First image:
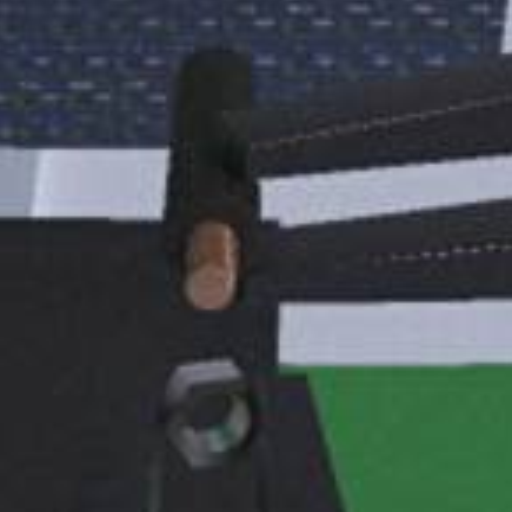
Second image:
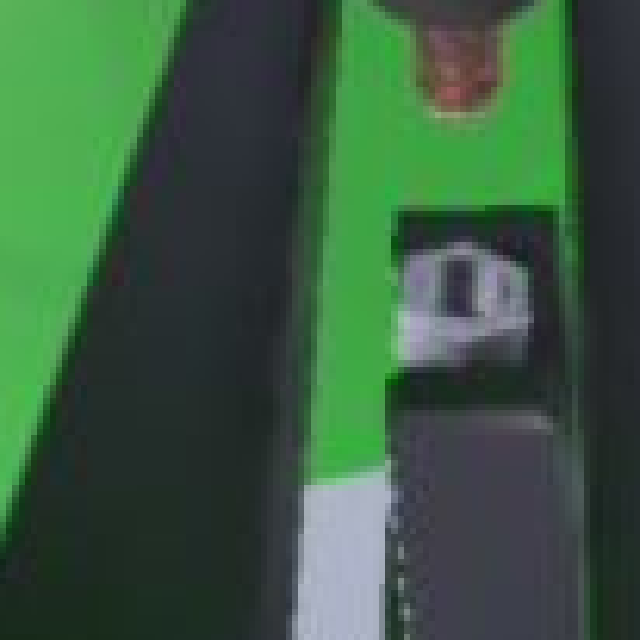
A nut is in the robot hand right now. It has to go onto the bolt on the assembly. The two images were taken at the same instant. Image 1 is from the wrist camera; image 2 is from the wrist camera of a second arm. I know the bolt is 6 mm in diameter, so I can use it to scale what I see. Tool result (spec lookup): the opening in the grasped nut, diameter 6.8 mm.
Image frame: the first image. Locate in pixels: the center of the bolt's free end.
(209, 289)
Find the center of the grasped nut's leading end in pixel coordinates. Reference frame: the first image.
(204, 403)
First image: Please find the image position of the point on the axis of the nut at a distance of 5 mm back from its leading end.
(216, 421)
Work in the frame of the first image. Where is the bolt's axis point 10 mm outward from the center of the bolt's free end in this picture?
(208, 329)
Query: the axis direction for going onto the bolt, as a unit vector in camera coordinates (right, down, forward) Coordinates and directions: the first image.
[0.02, -0.33, 0.94]
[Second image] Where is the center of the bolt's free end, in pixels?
(458, 84)
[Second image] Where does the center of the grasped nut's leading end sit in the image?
(465, 287)
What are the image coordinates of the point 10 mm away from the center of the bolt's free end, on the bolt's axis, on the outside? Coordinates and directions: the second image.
(460, 168)
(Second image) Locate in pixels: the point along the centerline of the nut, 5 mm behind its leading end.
(458, 335)
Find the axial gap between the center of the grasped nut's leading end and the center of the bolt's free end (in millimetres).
26.0
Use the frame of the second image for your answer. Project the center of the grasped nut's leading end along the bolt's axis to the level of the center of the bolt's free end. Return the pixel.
(460, 82)
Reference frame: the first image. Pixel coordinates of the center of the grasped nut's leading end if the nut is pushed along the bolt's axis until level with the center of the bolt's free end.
(208, 291)
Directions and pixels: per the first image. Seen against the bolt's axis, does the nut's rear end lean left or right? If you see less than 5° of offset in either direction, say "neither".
right
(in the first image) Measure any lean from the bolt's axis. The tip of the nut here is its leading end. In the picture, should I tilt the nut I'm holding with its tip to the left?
No
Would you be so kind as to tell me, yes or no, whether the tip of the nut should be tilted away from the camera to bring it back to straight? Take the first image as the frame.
No
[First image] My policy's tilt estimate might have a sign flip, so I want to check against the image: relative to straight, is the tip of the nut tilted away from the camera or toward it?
The tip is tilted away from the camera.
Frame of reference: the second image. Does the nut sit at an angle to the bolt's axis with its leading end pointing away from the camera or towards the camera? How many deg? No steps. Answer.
15° away
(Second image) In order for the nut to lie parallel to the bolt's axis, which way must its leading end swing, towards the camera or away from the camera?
towards
